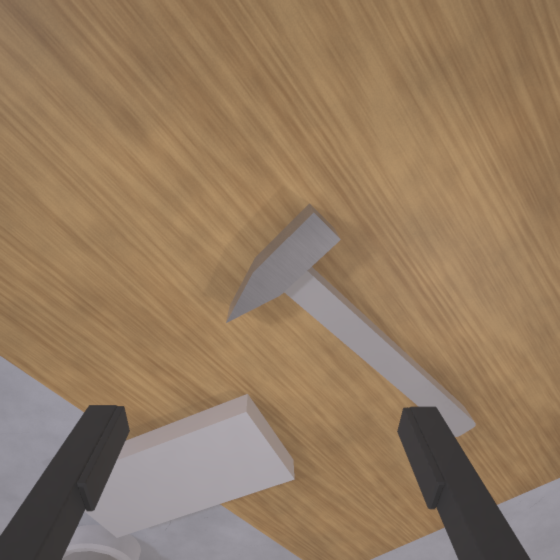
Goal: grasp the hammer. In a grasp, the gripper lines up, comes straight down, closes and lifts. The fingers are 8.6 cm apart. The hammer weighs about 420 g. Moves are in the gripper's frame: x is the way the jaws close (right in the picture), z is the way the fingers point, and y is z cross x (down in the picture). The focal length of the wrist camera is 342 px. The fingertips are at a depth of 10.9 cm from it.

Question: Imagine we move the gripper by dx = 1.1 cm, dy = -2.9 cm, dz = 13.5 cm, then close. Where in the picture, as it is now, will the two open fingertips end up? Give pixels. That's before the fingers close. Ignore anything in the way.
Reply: (218, 215) and (353, 218)

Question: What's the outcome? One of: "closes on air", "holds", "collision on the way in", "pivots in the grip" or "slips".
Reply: slips
